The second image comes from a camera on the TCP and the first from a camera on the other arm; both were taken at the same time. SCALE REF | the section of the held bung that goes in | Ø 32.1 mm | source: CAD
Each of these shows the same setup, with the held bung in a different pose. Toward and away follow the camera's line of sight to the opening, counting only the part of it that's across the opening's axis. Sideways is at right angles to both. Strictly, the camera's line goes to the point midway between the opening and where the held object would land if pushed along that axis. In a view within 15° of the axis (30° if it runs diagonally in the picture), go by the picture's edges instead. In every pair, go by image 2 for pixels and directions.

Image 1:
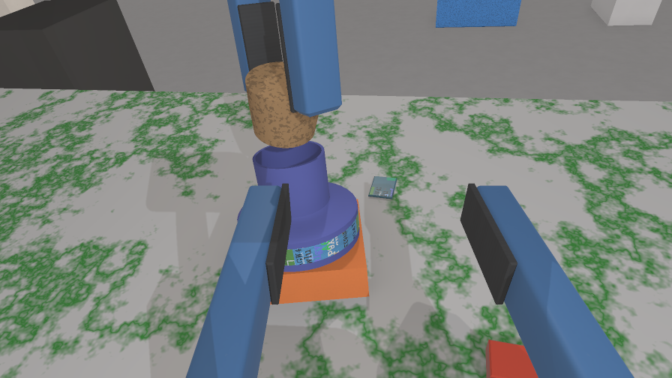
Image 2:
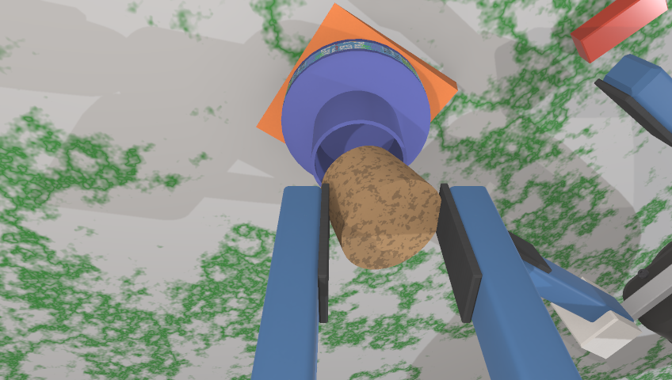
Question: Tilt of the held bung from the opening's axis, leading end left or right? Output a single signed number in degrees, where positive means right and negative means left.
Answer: -20
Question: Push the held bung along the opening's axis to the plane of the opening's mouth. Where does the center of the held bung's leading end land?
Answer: [358, 163]
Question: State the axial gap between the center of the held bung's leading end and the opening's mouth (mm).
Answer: 12.8 mm

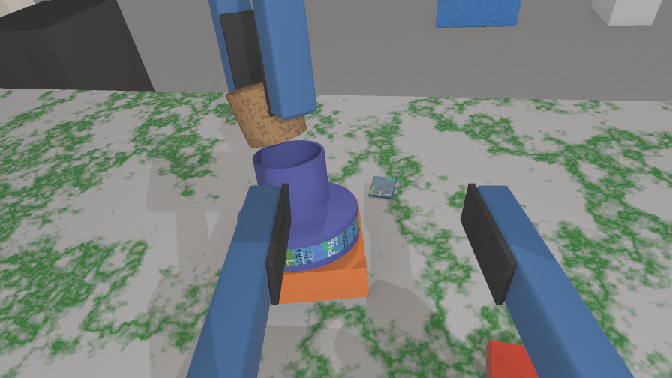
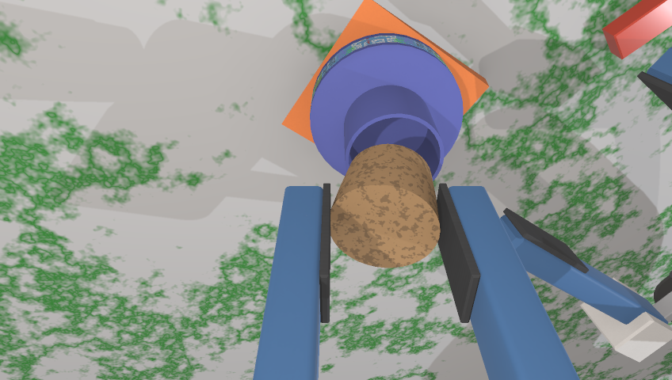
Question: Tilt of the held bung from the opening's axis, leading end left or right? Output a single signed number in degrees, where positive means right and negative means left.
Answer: 10
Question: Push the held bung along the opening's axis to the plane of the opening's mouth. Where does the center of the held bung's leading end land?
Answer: [386, 166]
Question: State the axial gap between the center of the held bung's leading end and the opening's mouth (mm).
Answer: 8.9 mm

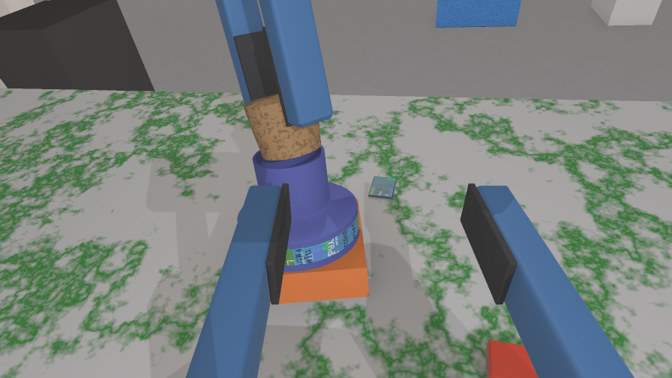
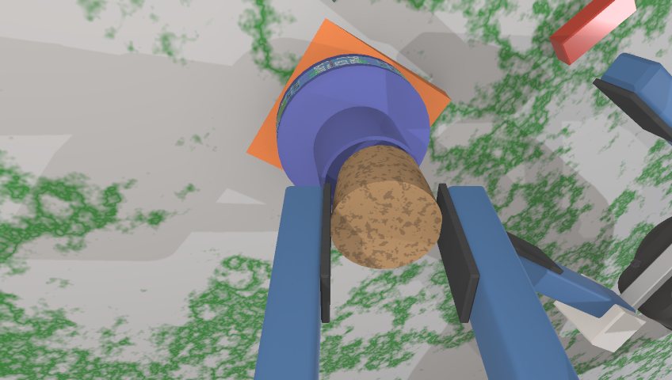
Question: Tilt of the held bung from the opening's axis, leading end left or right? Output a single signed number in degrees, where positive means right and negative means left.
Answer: 8
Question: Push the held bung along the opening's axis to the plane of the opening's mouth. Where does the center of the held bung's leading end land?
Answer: [377, 178]
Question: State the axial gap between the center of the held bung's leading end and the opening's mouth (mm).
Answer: 2.2 mm

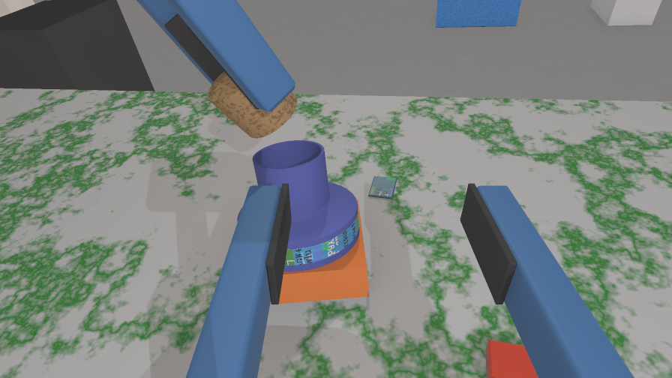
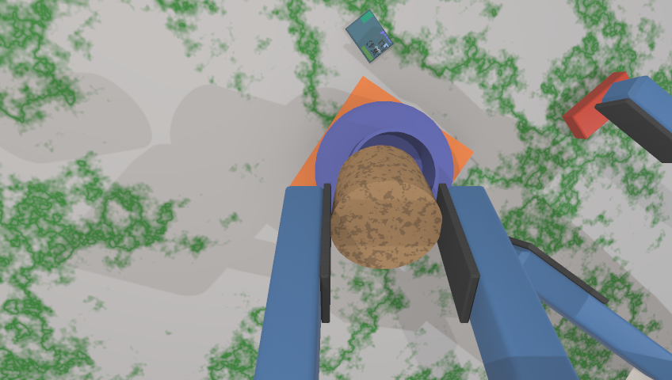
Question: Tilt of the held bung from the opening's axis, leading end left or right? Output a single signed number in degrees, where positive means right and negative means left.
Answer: 0
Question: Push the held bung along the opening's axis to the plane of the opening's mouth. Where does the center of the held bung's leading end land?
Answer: [374, 179]
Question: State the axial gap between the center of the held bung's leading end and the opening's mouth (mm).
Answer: 18.2 mm
